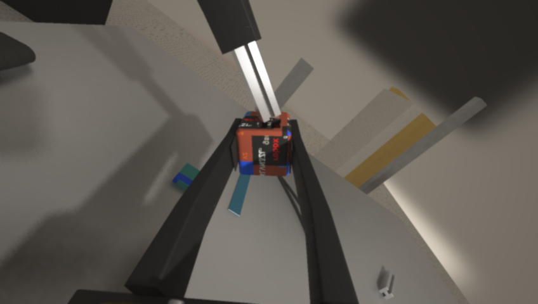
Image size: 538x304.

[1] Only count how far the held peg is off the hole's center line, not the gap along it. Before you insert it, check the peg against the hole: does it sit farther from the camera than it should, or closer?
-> Farther
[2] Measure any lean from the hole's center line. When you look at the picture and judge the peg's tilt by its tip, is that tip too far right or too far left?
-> The tip is too far right.
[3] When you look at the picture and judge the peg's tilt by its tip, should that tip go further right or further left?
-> The tip should go further left.
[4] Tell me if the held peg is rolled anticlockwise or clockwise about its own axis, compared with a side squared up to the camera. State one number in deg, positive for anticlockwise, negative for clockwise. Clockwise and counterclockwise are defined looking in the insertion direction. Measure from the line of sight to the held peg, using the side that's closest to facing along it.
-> 14
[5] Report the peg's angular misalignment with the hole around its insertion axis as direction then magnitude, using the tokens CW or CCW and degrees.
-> CCW 25
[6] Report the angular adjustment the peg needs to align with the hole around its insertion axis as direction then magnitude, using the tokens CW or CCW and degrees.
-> CW 25
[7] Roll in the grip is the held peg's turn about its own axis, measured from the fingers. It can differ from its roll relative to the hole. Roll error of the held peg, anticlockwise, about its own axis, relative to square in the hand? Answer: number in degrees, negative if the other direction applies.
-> 25
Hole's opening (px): (269, 123)
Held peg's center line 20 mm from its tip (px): (260, 91)
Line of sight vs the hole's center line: 67 degrees
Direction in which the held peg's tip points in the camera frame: [0.35, 0.84, 0.42]
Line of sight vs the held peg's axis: 72 degrees
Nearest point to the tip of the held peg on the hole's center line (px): (269, 119)
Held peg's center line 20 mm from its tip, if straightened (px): (269, 90)
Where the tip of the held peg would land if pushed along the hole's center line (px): (269, 120)
